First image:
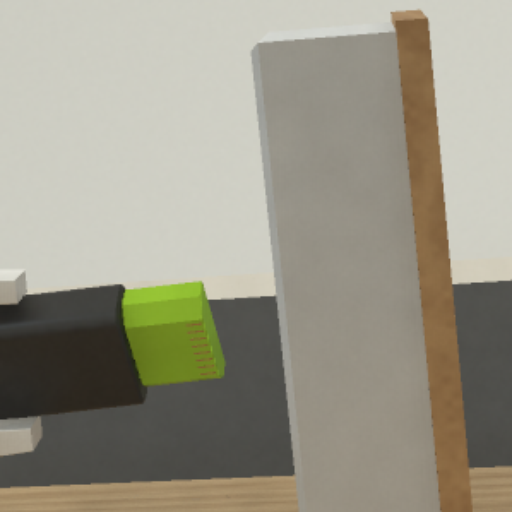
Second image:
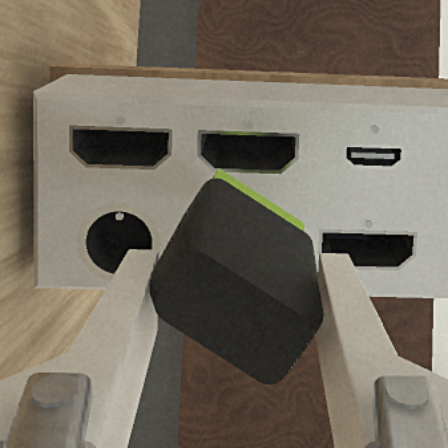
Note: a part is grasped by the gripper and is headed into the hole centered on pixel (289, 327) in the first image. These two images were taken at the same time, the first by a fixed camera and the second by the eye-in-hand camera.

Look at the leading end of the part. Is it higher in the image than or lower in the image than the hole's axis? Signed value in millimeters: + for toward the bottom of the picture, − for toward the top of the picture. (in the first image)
0.1
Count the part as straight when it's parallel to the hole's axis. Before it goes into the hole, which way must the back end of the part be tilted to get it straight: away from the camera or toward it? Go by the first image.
The back end must be tilted 6° toward the camera.
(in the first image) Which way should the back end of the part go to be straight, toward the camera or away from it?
Toward the camera, by 6°.
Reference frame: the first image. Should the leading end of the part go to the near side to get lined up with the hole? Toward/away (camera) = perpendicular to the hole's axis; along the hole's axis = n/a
no
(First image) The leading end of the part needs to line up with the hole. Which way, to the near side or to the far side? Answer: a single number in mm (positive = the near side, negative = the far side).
-9.3
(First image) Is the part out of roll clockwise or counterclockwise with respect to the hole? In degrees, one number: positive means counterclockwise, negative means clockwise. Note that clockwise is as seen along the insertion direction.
-30
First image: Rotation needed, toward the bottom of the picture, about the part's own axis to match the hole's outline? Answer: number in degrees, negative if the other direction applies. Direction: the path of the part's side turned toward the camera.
-30
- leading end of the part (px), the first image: (212, 335)
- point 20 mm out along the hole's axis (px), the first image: (197, 336)
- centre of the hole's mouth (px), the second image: (248, 152)
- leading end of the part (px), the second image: (251, 210)
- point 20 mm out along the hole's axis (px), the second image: (246, 178)
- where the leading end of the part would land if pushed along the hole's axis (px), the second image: (252, 186)
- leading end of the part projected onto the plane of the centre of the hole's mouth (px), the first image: (287, 327)
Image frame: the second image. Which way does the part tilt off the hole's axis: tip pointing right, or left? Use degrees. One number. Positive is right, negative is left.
2
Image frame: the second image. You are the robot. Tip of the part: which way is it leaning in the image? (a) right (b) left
a
